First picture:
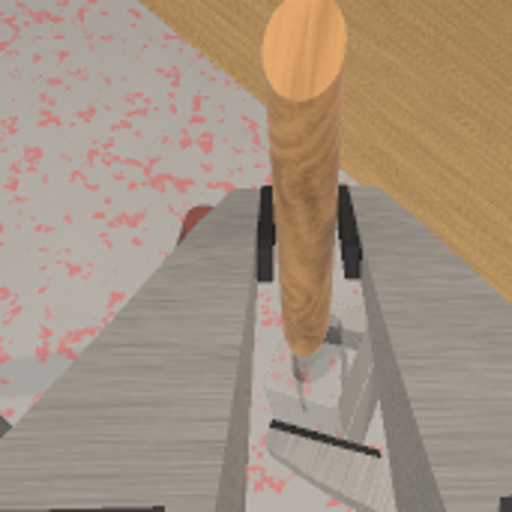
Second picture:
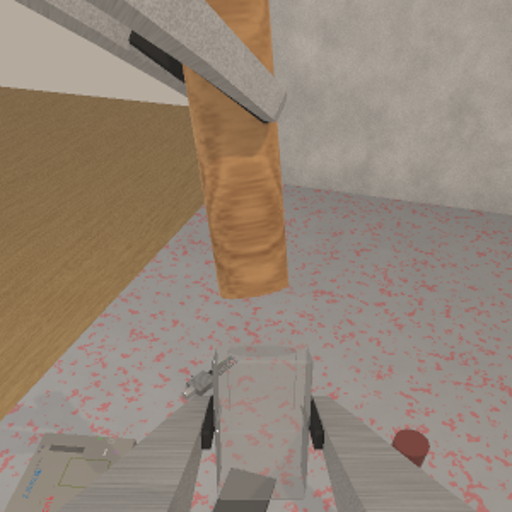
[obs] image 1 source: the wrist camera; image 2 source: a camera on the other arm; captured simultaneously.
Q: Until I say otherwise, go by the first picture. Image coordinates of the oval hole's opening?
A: x=317, y=347
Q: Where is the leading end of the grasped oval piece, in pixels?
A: x=306, y=315
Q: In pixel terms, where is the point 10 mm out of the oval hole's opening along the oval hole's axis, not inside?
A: x=312, y=323
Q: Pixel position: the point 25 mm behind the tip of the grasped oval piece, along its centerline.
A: x=306, y=260
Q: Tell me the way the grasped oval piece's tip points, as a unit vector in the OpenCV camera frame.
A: [0.01, 0.51, 0.86]
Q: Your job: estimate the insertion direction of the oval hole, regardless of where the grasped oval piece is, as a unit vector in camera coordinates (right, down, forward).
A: [0.12, 0.64, 0.76]
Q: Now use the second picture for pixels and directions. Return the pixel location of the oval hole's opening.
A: x=262, y=350
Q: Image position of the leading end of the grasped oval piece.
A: x=254, y=289
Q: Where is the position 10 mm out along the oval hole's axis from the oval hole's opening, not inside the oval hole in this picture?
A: x=262, y=313
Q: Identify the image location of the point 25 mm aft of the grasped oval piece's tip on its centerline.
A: x=242, y=180
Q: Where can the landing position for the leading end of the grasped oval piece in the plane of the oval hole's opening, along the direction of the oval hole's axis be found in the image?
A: x=254, y=350
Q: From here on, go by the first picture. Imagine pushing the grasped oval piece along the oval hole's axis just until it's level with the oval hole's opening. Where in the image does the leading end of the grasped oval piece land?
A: x=314, y=354
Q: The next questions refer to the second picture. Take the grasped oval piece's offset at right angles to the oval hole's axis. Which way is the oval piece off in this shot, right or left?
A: It's off to the left.
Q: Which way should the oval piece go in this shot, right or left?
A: It should go right.
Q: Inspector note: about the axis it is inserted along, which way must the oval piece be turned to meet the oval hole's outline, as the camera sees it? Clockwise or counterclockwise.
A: clockwise
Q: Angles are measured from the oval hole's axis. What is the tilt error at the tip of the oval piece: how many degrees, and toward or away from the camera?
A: 10° away from the camera
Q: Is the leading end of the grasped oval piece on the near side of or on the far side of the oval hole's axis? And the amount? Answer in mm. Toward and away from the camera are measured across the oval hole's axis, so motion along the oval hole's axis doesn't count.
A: 0 mm
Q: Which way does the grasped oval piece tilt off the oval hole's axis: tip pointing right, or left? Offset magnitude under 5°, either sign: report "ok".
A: Right
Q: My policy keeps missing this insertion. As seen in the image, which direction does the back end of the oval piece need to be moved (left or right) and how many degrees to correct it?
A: Right, 6 degrees
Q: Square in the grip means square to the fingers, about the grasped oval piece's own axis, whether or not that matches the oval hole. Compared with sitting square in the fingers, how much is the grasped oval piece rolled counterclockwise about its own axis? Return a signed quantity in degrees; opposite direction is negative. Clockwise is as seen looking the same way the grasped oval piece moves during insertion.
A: -7
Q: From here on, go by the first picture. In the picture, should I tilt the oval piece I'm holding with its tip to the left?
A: No
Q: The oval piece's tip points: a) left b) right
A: a
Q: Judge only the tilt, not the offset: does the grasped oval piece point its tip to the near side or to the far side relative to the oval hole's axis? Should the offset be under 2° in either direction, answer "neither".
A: Far side
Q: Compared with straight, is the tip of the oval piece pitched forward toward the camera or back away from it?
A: The tip is pitched back away from the camera.
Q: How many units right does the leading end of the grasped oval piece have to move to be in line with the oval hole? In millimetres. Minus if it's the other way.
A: +1
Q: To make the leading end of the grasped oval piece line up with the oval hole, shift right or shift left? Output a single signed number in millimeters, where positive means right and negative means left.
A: +1
